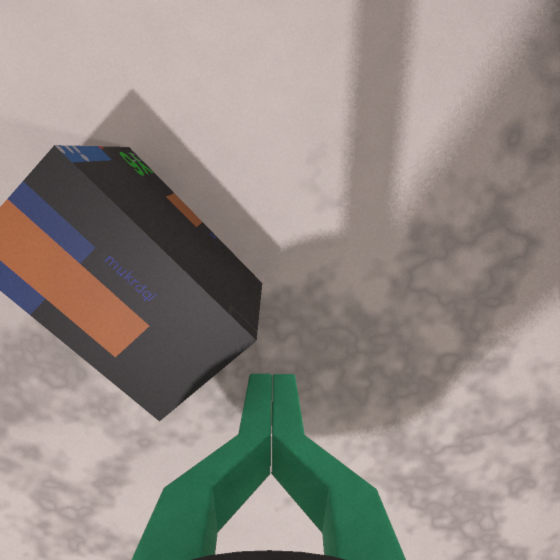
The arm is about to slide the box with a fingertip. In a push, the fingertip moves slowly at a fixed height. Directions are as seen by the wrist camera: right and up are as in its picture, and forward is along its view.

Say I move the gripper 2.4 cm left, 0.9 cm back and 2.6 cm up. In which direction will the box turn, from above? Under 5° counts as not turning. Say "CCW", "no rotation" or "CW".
no rotation

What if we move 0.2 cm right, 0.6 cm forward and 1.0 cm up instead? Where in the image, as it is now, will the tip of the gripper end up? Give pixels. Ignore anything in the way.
[278, 364]

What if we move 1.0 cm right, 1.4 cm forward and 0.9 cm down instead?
[295, 407]

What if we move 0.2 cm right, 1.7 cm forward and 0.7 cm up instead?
[277, 366]

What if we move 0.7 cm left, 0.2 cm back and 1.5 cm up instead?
[253, 356]

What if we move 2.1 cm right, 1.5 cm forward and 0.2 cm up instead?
[323, 380]

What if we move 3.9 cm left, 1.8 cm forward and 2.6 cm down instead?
[182, 444]

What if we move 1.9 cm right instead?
[321, 395]
